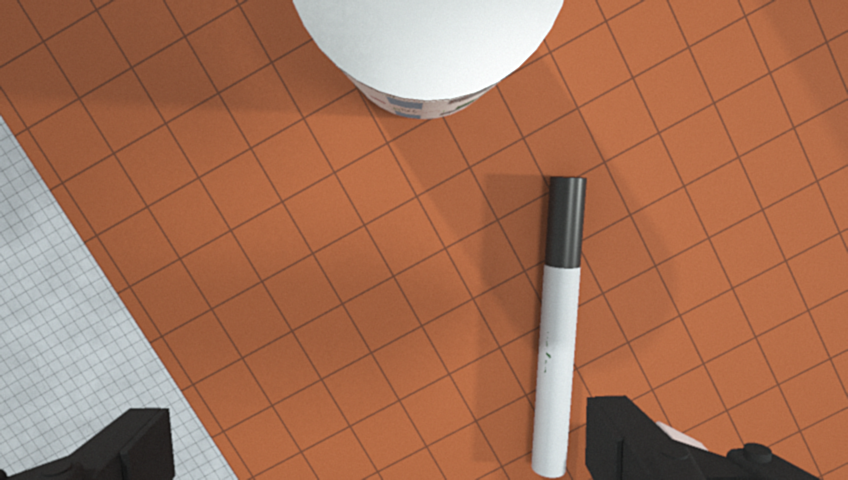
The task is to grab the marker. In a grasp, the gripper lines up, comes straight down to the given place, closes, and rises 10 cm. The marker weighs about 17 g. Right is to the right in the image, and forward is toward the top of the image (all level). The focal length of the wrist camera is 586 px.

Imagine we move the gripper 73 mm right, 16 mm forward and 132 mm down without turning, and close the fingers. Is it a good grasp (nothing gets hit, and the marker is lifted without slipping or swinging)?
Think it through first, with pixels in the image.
Open fingertips: (450, 262) and (662, 257)
Their height above the table: 8 mm
Way in: clear.
The fingers overlap it by 8 mm from their tips.
Width at the pads: 15 mm
Once gripped, the pads press on it about 5° from head-on.
Weight: about 17 g
Center of mass: (558, 327), 31 mm horizontally from the middle of where it's gripped
The pads can hold that.
Answer: Yes.
